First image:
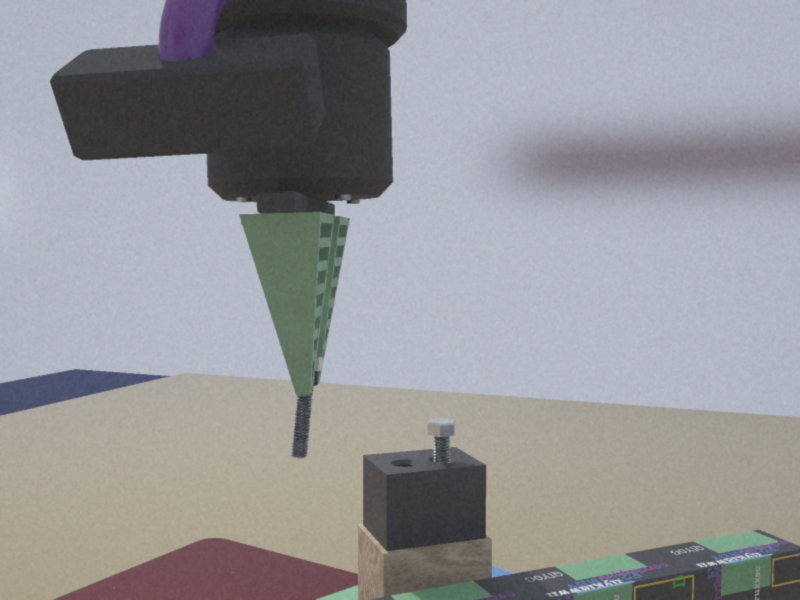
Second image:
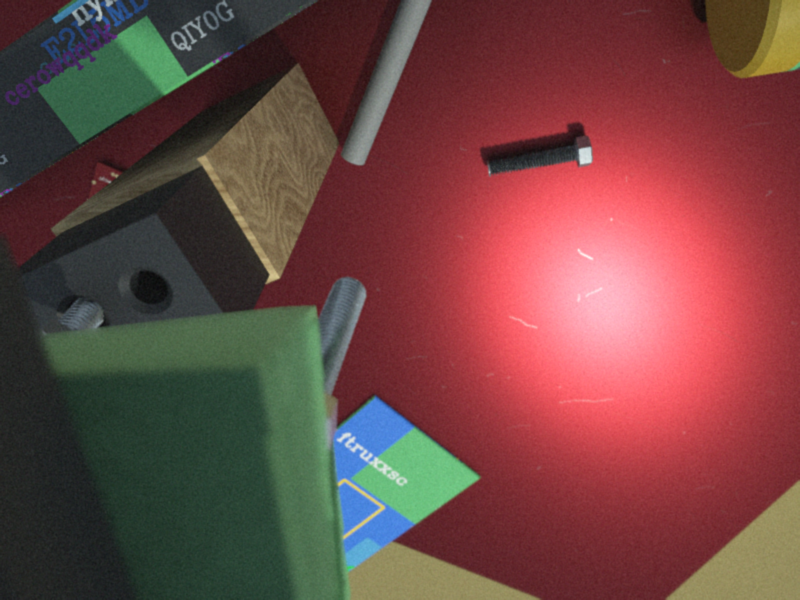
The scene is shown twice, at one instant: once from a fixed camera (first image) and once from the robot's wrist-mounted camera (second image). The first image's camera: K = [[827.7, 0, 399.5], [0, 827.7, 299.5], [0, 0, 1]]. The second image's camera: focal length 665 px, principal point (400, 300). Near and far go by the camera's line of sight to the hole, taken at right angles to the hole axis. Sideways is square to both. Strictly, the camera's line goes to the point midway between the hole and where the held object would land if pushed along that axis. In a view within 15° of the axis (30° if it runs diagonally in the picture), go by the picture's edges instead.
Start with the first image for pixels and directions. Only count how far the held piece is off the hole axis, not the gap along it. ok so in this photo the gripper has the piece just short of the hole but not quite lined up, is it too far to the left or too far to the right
too far to the left

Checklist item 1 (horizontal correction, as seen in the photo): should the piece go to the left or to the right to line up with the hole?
Right

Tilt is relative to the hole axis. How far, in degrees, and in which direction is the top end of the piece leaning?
6° to the right

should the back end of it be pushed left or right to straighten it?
left

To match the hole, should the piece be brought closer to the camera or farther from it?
Closer

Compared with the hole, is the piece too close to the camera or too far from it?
Too far

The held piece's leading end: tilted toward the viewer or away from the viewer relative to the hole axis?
toward

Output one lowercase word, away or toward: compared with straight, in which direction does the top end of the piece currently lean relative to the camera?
away
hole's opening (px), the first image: (404, 463)
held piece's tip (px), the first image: (298, 456)
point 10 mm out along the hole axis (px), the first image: (404, 434)
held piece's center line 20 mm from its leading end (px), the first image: (304, 399)
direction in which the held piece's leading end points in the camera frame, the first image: [-0.10, 0.99, 0.03]
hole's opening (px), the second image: (145, 291)
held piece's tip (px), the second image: (349, 291)
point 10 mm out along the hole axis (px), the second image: (122, 319)
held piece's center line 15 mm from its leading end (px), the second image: (329, 341)
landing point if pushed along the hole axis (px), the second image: (350, 286)
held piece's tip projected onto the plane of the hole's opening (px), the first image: (298, 461)

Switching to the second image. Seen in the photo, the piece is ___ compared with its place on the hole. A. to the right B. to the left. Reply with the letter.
A

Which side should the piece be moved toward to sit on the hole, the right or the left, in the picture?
left
